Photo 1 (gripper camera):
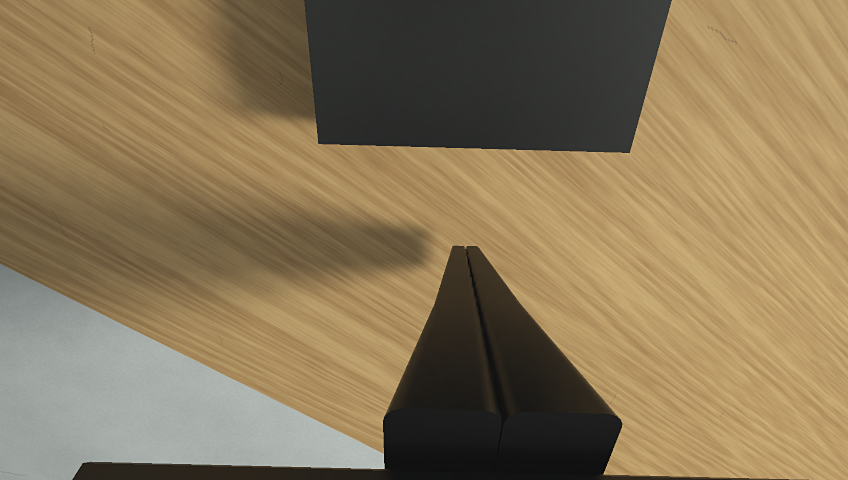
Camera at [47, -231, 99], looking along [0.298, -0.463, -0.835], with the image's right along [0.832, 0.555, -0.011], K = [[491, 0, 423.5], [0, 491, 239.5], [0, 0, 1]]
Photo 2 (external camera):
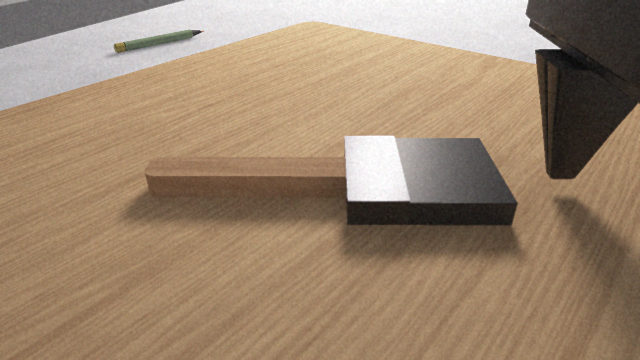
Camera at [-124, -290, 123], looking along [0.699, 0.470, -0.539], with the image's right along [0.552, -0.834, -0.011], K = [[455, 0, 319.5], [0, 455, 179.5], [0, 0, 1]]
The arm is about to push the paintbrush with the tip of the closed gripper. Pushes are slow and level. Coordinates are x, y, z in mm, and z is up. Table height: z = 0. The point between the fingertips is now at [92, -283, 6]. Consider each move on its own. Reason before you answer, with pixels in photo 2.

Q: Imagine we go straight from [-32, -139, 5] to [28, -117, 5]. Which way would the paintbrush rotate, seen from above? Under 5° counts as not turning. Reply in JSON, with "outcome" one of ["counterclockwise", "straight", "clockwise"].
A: Center of mass: [360, 176]
Path: [153, 212] to [214, 145]
Looking along the push, its line passes 84 mm left of the center of mass.
Pushing on the left turns it clockwise.
Answer: {"outcome": "clockwise"}

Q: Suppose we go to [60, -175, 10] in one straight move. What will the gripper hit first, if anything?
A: Path of the gripper's tip: [559, 176] to [334, 139]
Height above the table: 6 mm to 10 mm
After 27 mm, a finger hits the paintbrush at [490, 159].
Answer: The paintbrush
